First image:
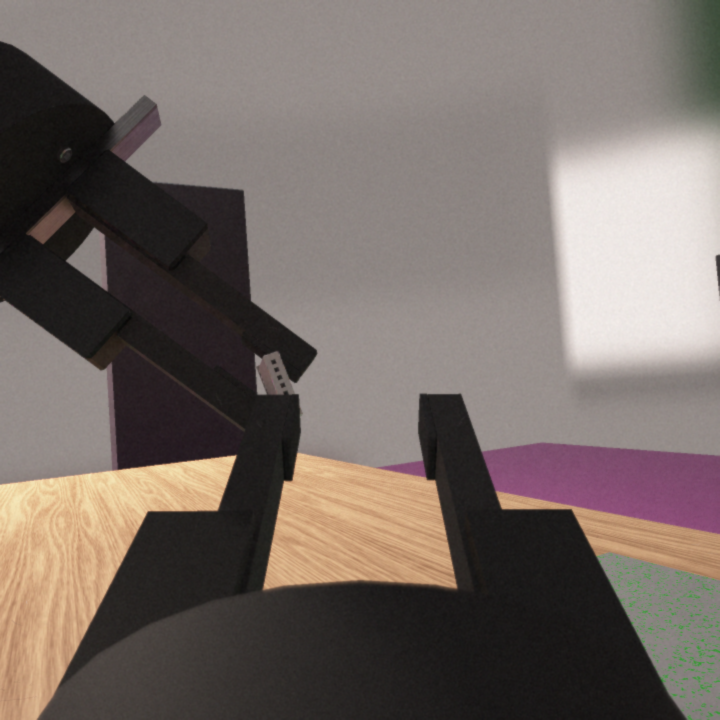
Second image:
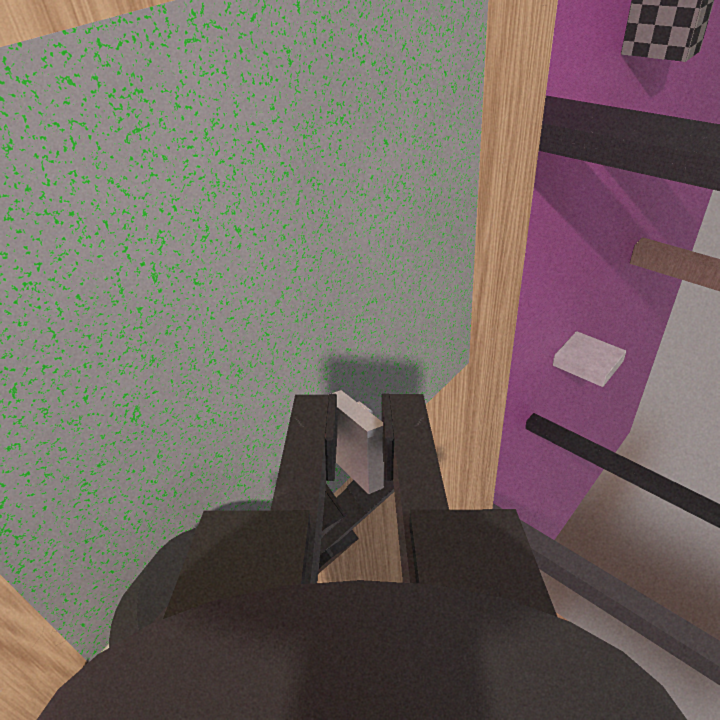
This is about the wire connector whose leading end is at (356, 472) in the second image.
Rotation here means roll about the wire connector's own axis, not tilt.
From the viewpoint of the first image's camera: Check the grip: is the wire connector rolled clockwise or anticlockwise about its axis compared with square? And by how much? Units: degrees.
Clockwise, 32 degrees
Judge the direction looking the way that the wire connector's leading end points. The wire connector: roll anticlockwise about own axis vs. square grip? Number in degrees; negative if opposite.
32
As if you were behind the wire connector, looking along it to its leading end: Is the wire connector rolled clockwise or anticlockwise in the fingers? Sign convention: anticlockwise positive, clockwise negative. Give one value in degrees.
32
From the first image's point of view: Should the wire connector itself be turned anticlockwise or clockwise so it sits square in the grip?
Anticlockwise
